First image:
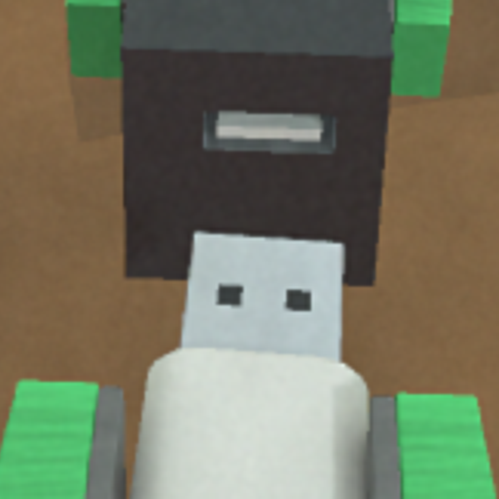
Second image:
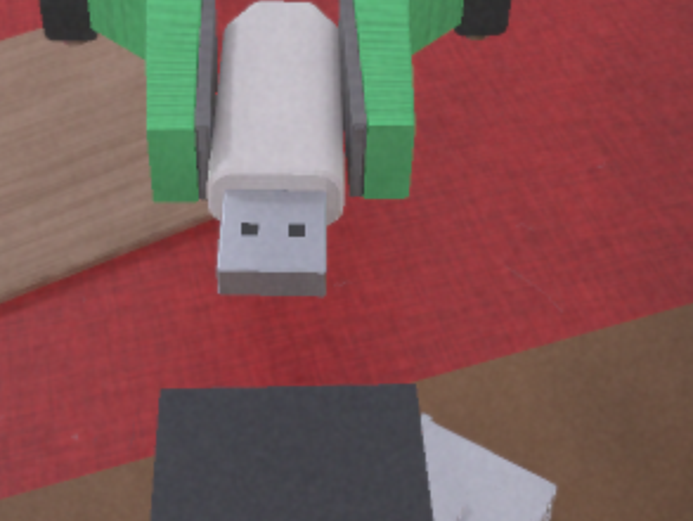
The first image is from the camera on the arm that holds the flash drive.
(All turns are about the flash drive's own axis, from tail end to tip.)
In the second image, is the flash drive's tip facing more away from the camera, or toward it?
toward

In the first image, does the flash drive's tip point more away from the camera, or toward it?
away

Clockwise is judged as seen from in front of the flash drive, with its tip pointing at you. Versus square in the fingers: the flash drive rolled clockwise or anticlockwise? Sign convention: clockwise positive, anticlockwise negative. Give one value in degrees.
0.0
